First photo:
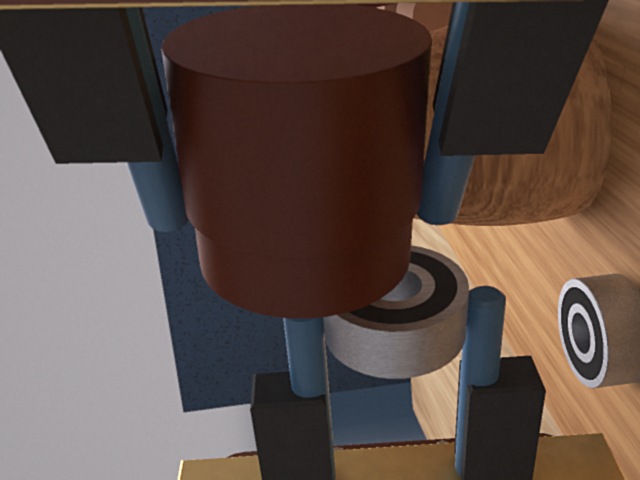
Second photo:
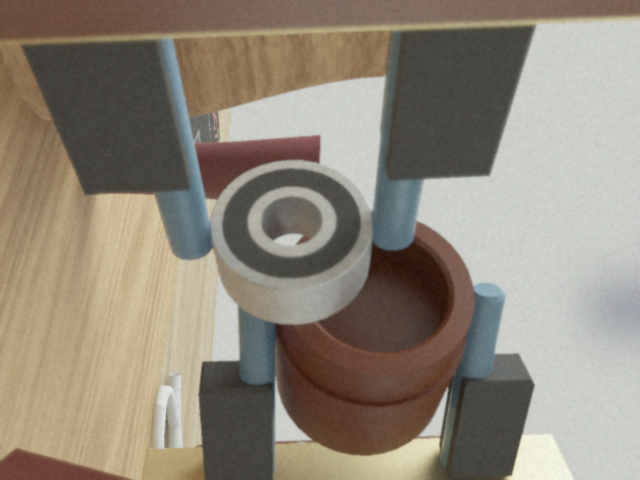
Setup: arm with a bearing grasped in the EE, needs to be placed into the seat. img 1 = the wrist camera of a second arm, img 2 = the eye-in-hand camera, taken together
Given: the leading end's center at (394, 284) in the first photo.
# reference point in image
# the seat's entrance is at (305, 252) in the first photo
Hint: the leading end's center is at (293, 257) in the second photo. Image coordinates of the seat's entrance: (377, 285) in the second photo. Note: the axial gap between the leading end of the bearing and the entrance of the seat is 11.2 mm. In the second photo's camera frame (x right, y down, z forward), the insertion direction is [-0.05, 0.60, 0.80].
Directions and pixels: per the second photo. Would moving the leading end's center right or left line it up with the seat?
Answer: right
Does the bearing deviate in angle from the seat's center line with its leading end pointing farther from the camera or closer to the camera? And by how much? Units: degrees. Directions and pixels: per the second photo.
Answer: farther, 1°
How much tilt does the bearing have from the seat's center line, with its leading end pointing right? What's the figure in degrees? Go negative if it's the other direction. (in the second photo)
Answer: 2
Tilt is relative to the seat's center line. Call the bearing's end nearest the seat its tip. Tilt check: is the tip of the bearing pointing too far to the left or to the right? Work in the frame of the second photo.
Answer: right
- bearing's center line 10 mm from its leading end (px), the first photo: (394, 316)
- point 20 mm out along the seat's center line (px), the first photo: (307, 318)
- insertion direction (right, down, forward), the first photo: [-0.02, -0.84, -0.54]
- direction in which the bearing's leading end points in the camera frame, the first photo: [-0.07, -0.84, -0.53]
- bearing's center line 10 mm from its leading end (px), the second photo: (292, 232)
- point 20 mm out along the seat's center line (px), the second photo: (387, 238)
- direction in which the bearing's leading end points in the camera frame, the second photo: [0.00, 0.59, 0.81]
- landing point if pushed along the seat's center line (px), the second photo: (292, 283)
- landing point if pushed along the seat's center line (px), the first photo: (395, 245)
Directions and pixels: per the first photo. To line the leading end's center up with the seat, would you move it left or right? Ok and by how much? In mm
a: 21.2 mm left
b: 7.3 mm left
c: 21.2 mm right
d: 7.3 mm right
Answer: a
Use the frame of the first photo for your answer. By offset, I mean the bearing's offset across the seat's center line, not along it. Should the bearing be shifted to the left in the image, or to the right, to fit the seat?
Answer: It should be shifted to the left.
